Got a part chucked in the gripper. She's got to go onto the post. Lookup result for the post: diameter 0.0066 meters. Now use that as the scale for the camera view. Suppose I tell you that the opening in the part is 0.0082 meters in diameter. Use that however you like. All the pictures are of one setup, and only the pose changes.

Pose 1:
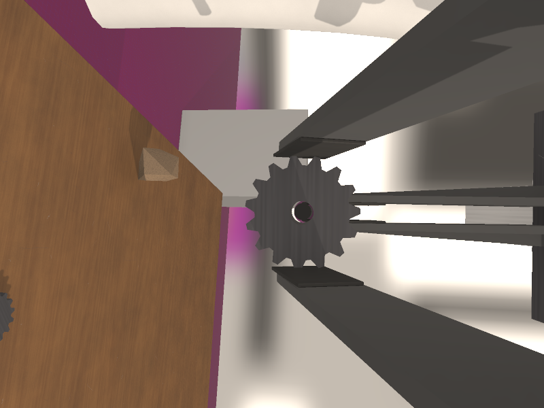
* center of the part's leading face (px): (302, 211)
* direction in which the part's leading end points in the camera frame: [0.12, -0.04, 0.99]

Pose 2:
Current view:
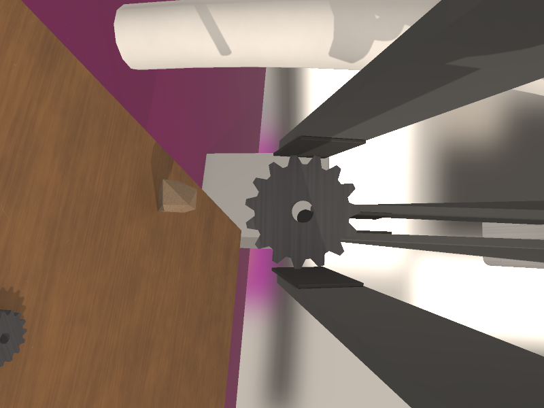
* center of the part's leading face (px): (302, 211)
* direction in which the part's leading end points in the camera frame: [0.12, 0.01, 0.99]

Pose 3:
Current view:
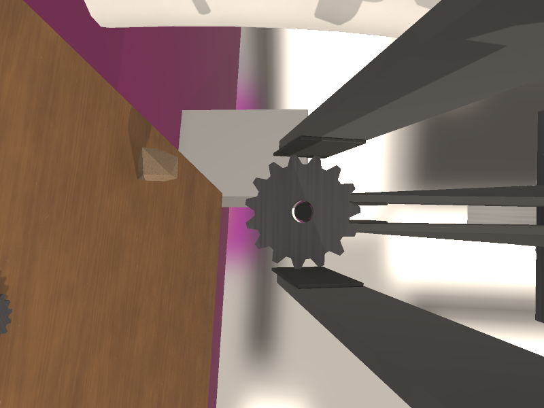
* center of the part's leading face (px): (302, 211)
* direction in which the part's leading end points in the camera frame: [0.12, 0.01, 0.99]

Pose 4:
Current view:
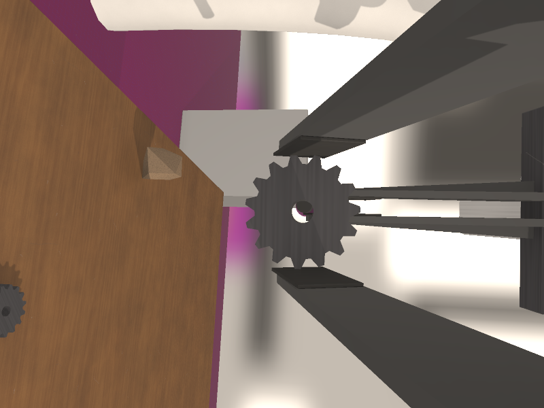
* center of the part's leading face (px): (302, 211)
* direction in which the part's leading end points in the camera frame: [0.12, 0.01, 0.99]

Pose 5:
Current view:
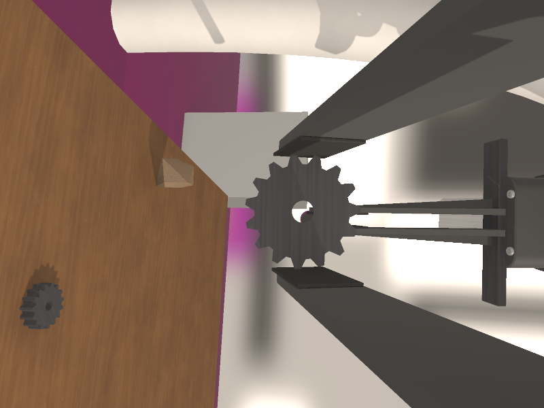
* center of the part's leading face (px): (302, 211)
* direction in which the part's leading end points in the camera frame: [0.12, 0.01, 0.99]

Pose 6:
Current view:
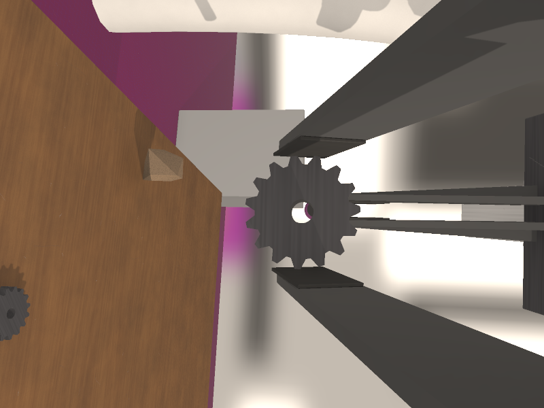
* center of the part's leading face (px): (302, 213)
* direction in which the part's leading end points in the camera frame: [0.11, 0.07, 0.99]

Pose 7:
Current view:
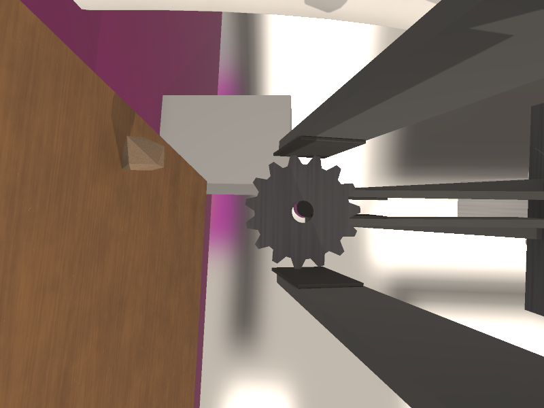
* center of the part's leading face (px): (302, 211)
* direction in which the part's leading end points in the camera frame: [0.12, 0.01, 0.99]

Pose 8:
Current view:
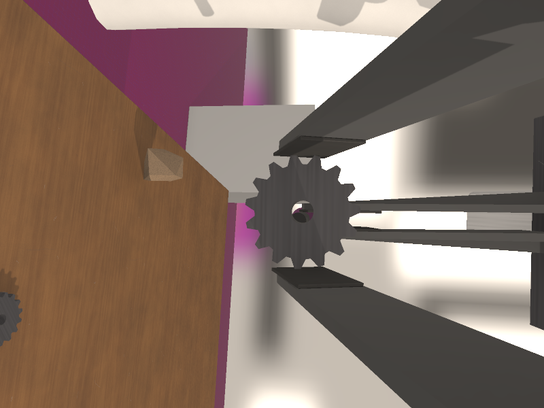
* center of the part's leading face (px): (302, 211)
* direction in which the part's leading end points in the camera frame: [0.12, 0.01, 0.99]
